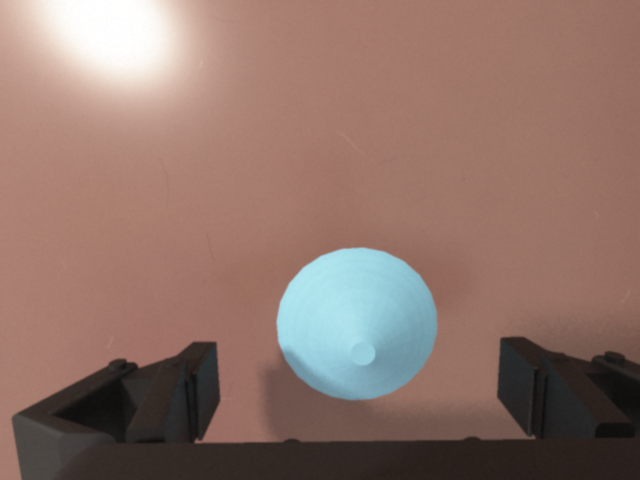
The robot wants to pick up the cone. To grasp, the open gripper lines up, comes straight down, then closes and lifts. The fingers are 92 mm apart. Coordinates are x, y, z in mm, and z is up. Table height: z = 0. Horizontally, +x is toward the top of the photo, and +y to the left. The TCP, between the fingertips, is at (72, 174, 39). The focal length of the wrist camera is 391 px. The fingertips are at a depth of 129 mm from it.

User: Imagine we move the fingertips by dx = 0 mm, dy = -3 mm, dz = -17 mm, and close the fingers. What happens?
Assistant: It slips out of the fingers as they lift.

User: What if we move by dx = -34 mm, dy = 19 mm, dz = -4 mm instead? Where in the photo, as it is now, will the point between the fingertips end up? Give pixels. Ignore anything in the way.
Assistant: (300, 452)

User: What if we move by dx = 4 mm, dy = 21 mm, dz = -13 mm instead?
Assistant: (296, 341)
